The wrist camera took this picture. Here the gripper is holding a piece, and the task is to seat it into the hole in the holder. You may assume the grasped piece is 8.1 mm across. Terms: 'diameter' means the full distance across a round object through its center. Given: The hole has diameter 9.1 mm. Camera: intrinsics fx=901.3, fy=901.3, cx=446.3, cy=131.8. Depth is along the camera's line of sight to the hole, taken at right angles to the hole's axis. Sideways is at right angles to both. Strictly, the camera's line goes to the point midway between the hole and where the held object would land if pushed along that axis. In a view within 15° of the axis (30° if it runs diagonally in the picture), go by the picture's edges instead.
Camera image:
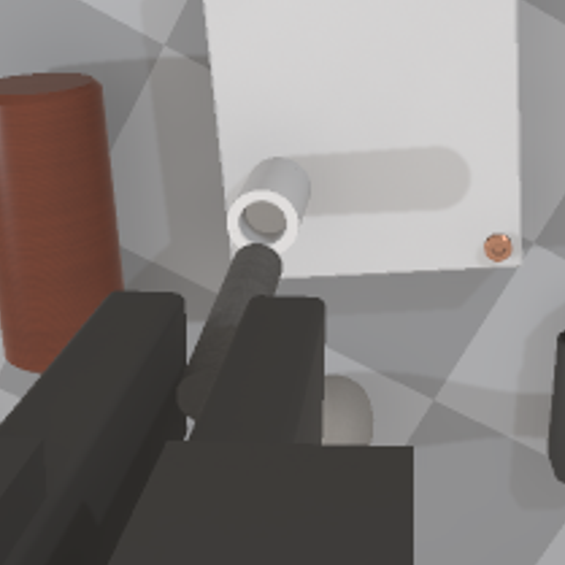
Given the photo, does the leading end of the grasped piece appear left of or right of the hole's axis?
Right
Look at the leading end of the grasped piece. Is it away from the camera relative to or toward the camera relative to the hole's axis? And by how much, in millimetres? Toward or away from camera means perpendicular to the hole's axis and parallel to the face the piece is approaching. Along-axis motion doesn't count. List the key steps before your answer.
Tip at [257, 265], hole at [262, 224]
Gap along the axis ≈ 27.8 mm
Pushed straight in, it lands at [281, 207]
Its miss has a component of 22.9 px toward the camera
Scale that way ≈ 4.89 px/mm
Offset = 22.9 / 4.89 = 4.7 mm
Final answer: Toward, 4.7 mm
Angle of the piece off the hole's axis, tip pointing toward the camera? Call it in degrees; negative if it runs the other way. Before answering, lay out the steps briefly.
Tip at [257, 265]
20 mm back along its center line: [231, 336]
If it were straight, that would be at [234, 322]
The difference has a component of 14.0 px away from the camera
At about 6.46 px/mm, that's 14.0 / 6.46 = 2.2 mm
Its tail end leans asin(2.2 / 20) = 6° that way, so its tip points toward the camera
Final answer: 6
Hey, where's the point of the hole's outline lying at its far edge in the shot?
[254, 244]
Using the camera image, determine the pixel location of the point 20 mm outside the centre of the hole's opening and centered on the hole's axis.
[244, 265]
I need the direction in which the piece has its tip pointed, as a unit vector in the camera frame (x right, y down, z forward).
[-0.01, -0.36, 0.93]
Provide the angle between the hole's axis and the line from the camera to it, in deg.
23°
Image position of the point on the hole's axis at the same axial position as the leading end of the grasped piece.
[235, 285]
